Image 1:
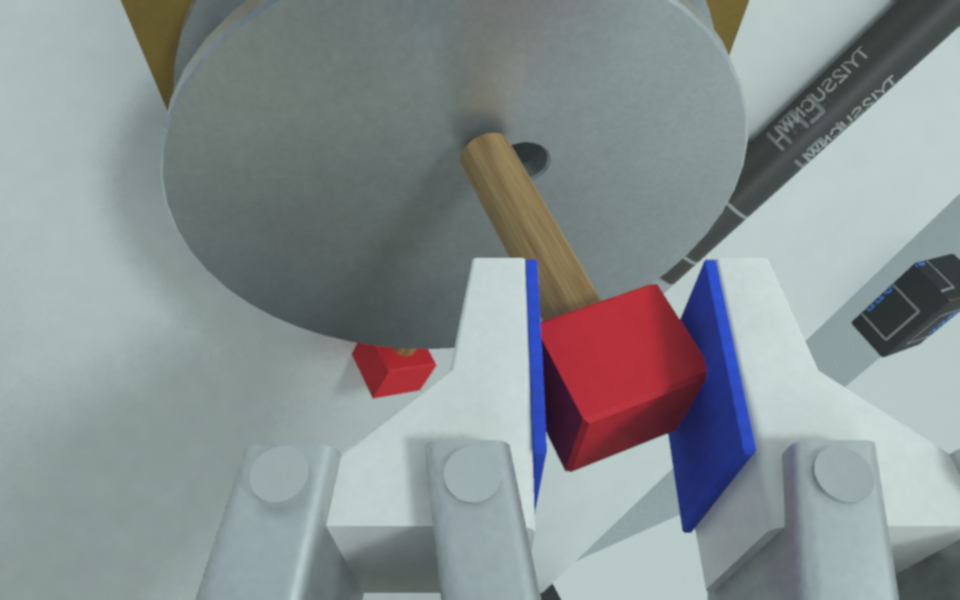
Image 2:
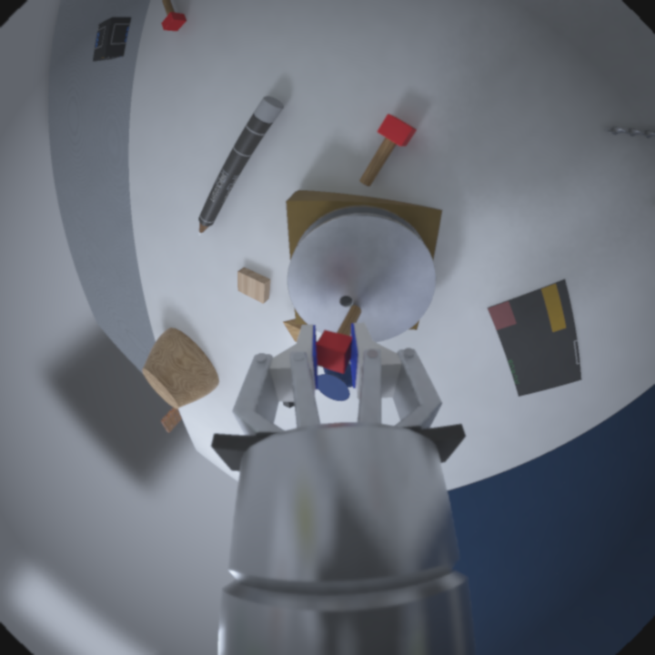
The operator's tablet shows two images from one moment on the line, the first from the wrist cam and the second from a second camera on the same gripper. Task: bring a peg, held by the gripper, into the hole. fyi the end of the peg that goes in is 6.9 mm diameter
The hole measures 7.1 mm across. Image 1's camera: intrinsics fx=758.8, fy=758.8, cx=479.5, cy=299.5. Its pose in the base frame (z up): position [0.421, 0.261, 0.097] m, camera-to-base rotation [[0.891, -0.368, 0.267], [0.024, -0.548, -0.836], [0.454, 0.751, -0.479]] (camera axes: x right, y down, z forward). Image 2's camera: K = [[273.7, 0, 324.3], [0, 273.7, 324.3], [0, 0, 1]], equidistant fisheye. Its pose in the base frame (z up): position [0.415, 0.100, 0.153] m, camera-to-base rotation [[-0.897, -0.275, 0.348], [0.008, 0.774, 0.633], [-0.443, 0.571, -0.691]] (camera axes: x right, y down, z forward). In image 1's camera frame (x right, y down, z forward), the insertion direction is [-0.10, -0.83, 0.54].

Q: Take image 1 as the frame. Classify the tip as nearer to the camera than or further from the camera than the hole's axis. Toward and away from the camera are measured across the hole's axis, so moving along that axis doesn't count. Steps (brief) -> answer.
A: Image 1: tip at (484, 153), hole at (522, 163)
Image 2: tip at (355, 310), hole at (346, 301)
Let g be the gap along the axis, d the offset away from image 1's camera, and s the offset to the right in image 1
s ≈ -4.7 mm
In image 1 it looks -2.2 mm out along the axis: 0.74 g + 0.68 d + 0.02 s = -2.2
In image 2 it looks 4.8 mm out along the axis: 0.56 g - 0.81 d + 0.14 s = 4.8
Solving: g = 2.0 mm, d = -5.3 mm
So: Nearer

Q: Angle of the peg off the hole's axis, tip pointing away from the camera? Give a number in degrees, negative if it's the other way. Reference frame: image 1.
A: -3

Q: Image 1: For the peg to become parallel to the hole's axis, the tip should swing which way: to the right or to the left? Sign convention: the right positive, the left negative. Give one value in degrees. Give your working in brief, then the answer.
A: Tip at (484, 153)
30 mm back along its center line: (589, 341)
If it were straight, that would be at (514, 356)
The difference has a component of 76.5 px to the right
At about 9.24 px/mm, that's 76.5 / 9.24 = 8.3 mm
Its rear end leans asin(8.3 / 30) = 16° that way, so its tip points to the left
So: 16

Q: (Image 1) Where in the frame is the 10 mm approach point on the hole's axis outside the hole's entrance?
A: (532, 220)

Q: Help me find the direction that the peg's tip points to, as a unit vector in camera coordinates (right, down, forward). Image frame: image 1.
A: [-0.38, -0.78, 0.49]

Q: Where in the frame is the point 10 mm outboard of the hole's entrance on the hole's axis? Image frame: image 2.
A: (345, 312)

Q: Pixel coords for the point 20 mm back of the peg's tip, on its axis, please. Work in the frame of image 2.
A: (344, 332)

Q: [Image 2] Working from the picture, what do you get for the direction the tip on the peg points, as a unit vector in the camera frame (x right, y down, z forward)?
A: [0.37, -0.58, 0.72]

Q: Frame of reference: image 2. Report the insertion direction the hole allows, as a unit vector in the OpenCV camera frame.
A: [0.09, -0.63, 0.77]

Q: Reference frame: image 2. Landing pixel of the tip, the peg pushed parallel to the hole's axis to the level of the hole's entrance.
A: (355, 308)

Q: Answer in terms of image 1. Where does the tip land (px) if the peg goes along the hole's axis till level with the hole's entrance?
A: (482, 142)
